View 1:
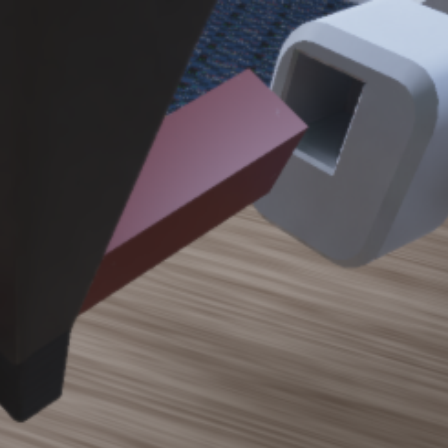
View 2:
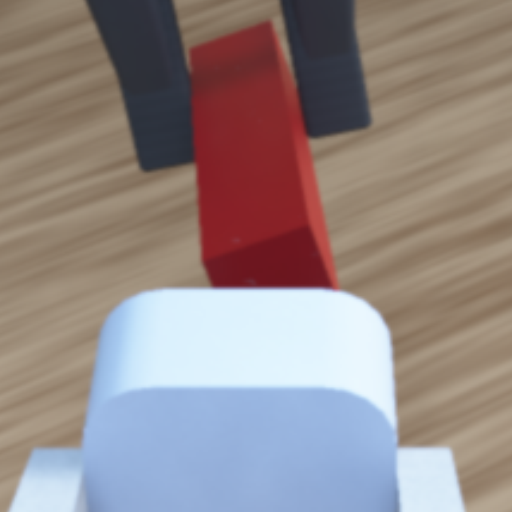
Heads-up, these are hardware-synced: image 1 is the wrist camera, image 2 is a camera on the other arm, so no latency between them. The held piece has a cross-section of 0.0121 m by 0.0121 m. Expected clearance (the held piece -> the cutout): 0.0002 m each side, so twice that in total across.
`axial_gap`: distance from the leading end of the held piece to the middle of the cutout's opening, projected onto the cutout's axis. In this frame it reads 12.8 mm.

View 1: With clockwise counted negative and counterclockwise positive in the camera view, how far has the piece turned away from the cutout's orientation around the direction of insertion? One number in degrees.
-19°
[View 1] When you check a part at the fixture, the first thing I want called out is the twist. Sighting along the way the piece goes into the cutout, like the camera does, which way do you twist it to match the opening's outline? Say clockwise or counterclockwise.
counterclockwise
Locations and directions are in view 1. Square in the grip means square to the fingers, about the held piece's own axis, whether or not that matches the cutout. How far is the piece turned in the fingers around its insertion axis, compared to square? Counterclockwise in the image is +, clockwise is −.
-8°
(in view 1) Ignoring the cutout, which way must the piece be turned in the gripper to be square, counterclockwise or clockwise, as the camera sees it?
It must be turned counterclockwise in the gripper.
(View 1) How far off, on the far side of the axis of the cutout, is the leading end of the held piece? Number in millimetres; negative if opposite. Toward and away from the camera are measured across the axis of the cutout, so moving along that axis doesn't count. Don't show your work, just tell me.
-1.3
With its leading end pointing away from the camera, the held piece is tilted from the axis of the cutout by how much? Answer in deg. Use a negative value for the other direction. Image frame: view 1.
0
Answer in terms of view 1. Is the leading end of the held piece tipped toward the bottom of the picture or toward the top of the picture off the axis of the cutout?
Up
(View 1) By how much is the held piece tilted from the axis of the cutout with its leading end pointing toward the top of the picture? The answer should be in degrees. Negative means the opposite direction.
8
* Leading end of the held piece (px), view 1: (259, 133)
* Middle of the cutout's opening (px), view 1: (314, 112)
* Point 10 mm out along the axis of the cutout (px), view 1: (266, 131)
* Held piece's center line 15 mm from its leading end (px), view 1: (185, 178)
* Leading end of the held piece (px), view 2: (274, 291)
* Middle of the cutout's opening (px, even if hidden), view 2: (282, 366)
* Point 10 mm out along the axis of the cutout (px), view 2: (283, 313)
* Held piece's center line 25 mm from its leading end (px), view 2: (261, 200)
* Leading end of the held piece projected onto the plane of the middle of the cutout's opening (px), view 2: (272, 359)
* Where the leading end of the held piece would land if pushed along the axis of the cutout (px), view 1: (321, 108)
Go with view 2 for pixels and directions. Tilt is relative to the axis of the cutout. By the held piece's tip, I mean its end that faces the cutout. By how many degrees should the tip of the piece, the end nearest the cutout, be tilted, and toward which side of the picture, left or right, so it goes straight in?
4° to the left
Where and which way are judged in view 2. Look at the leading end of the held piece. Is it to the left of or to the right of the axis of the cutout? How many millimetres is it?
1.0 mm left
